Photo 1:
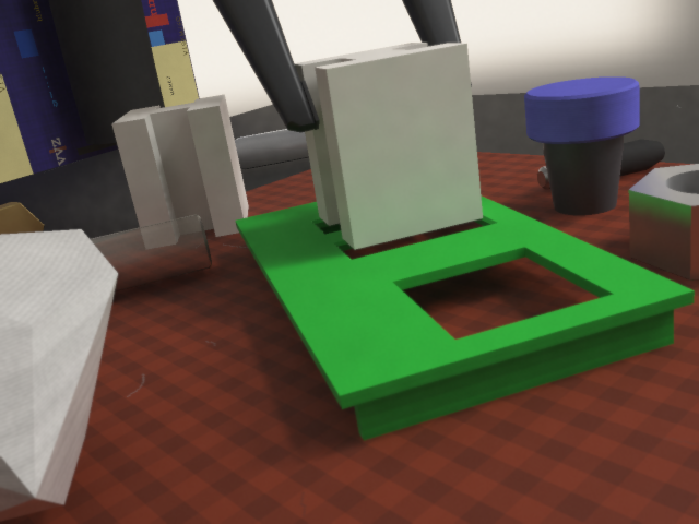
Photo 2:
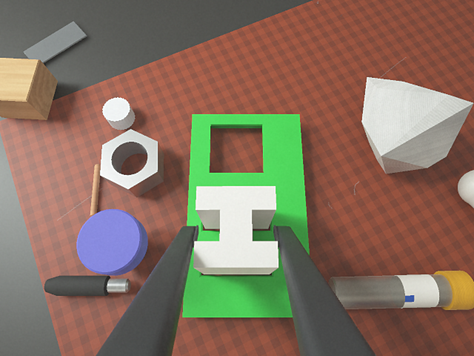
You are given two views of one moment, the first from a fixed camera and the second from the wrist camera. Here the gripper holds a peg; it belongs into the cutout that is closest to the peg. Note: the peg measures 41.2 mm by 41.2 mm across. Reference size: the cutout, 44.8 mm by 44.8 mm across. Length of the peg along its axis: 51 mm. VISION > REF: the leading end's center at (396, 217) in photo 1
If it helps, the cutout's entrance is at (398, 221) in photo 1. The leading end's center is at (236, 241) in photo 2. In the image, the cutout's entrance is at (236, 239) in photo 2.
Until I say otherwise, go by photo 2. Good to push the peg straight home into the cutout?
Yes. It's lined up and straight, so guide it straight in.
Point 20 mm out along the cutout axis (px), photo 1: (389, 161)
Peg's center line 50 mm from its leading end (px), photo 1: (374, 58)
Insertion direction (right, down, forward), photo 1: [0.15, 0.93, 0.34]
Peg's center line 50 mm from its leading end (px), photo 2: (235, 225)
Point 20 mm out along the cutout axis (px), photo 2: (236, 234)
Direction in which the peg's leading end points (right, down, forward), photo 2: [0.01, 0.33, 0.94]
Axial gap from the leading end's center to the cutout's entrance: 1.2 mm
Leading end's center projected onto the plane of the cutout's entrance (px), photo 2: (236, 241)
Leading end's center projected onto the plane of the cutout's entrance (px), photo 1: (396, 221)
